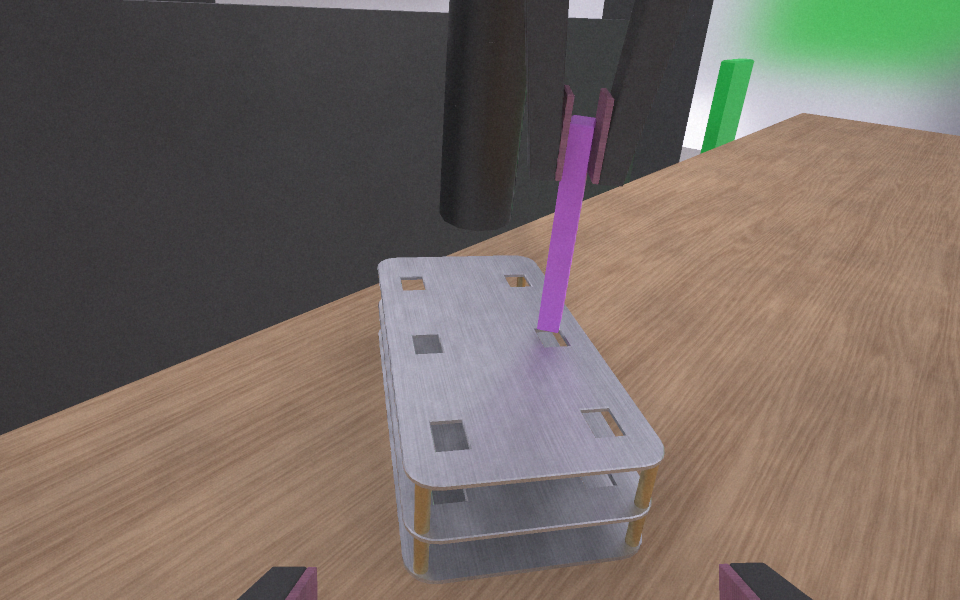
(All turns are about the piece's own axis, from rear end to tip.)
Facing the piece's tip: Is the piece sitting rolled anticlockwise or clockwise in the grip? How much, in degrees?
anticlockwise, 13°
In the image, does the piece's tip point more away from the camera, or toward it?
away
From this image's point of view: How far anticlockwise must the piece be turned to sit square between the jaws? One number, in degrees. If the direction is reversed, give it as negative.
13
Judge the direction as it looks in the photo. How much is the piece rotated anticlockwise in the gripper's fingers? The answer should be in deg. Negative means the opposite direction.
-13
